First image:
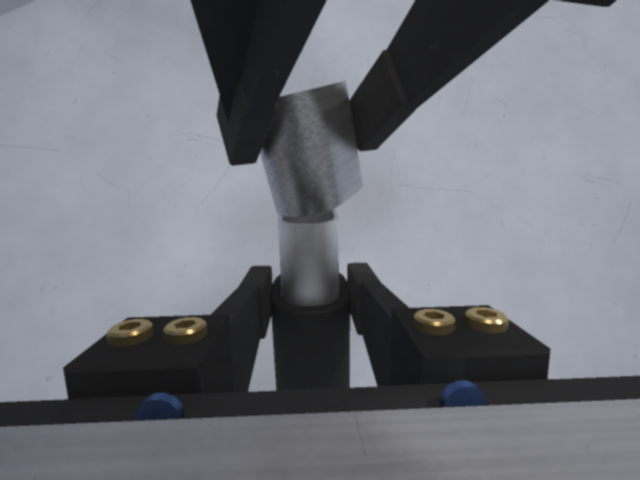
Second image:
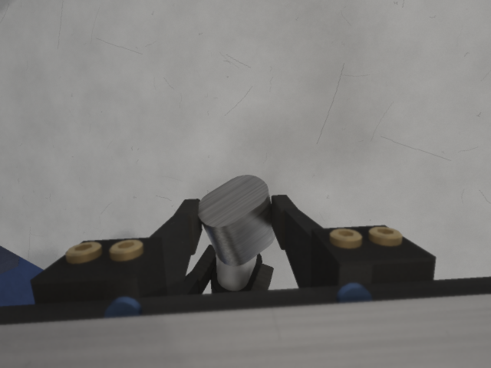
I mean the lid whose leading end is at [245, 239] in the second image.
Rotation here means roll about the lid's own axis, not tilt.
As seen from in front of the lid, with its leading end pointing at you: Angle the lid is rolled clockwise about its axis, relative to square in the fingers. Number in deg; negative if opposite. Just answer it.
32
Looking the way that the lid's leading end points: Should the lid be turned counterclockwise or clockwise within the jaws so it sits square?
clockwise
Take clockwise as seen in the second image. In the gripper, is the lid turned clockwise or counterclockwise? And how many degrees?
32° counterclockwise
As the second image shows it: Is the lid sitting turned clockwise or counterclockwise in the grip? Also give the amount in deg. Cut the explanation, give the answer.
32° counterclockwise
